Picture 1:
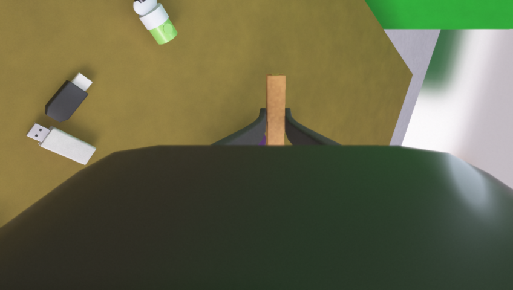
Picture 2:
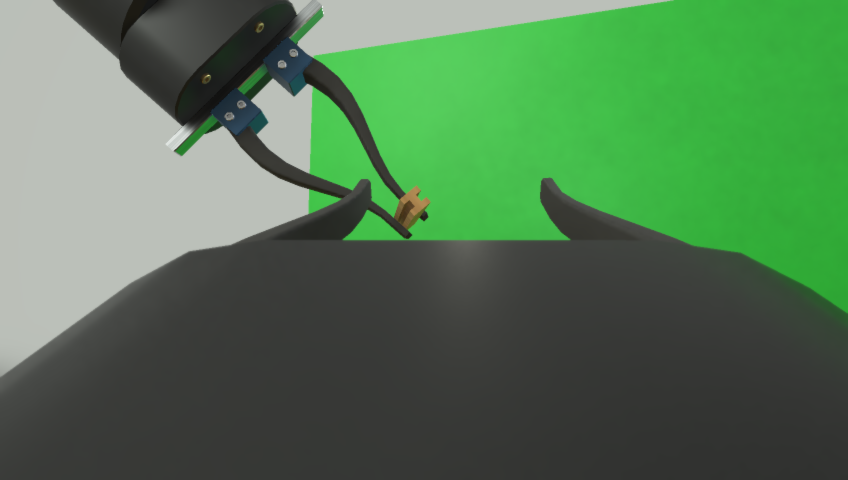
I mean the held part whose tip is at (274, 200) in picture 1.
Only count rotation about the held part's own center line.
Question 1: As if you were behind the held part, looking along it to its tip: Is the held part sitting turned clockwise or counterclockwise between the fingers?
counterclockwise
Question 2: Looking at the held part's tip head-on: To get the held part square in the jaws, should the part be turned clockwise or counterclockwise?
counterclockwise
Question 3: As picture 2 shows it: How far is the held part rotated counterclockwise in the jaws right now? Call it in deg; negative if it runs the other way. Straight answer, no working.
-8
